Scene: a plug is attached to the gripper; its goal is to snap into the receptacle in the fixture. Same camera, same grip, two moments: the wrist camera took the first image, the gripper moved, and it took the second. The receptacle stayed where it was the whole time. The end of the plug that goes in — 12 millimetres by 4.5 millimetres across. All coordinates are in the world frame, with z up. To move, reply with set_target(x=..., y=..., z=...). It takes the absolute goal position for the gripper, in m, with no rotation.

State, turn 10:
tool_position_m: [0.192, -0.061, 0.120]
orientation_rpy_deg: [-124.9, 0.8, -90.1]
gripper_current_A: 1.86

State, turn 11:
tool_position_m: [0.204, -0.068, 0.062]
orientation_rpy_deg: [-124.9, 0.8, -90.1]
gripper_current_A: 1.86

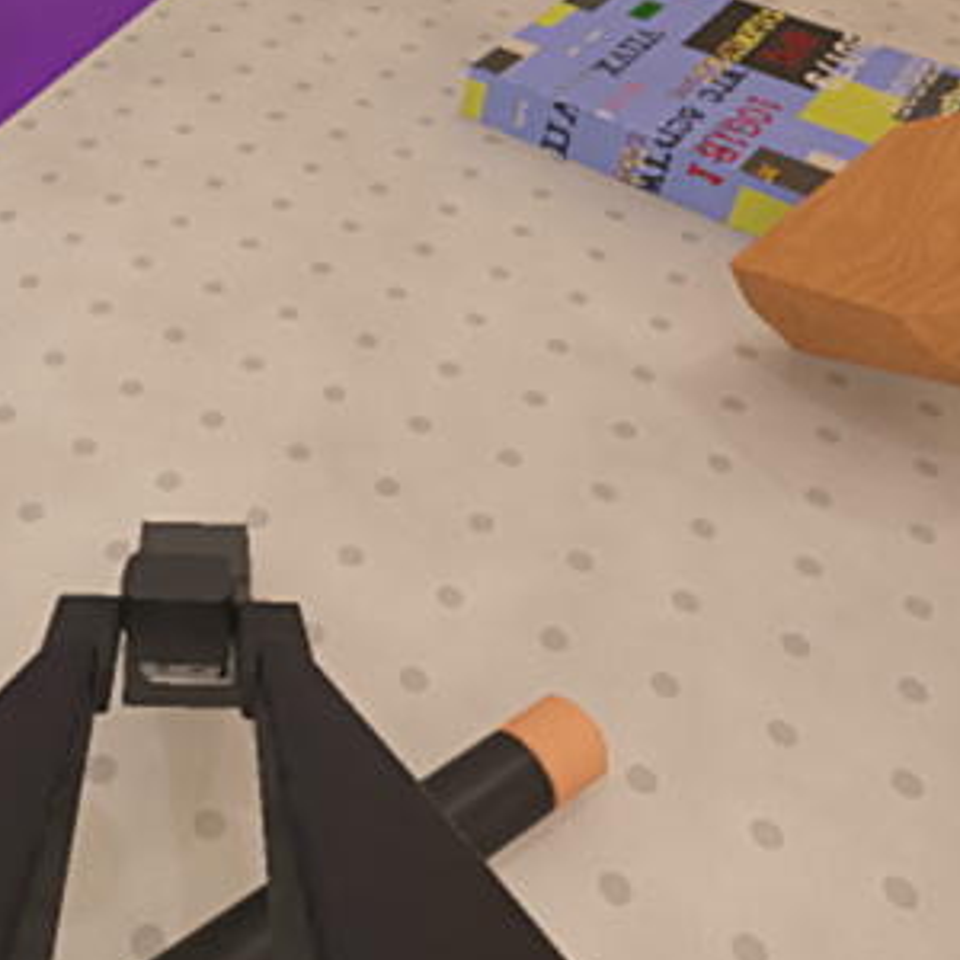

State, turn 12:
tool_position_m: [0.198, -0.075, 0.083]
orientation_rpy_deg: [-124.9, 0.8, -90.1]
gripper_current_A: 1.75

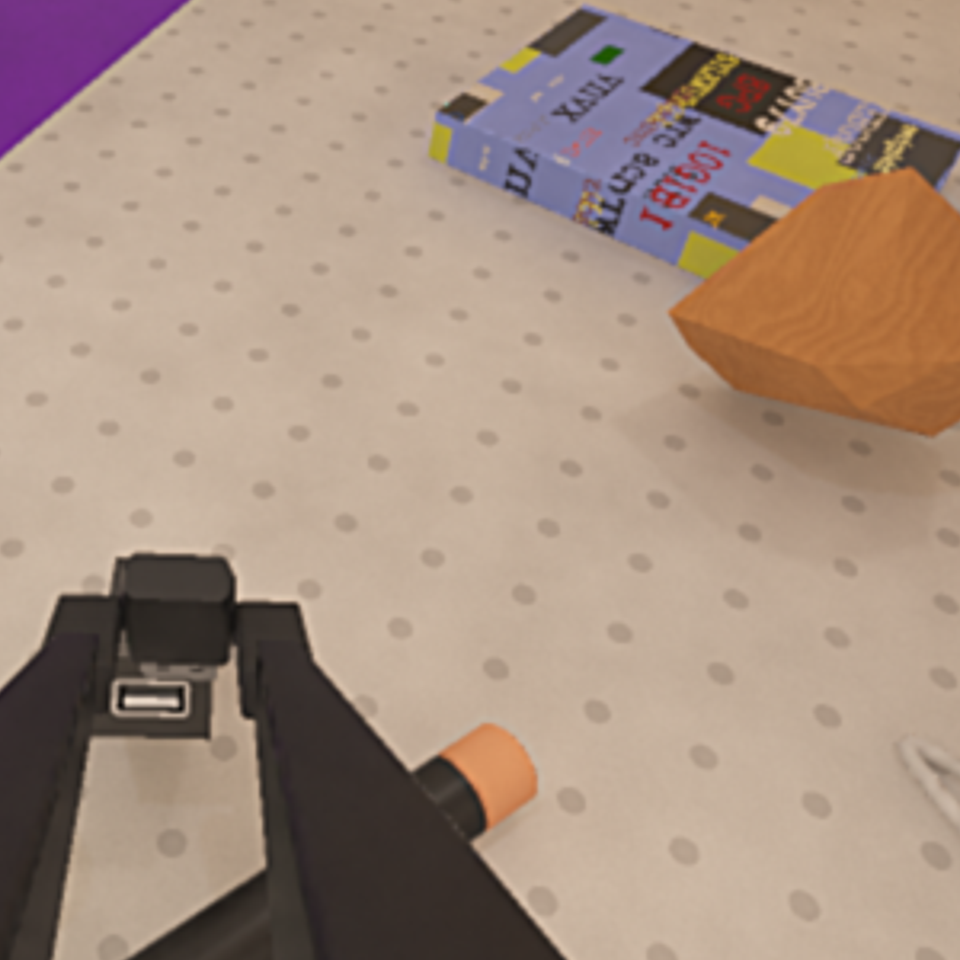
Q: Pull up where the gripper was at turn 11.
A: [0.204, -0.068, 0.062]

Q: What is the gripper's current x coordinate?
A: 0.198
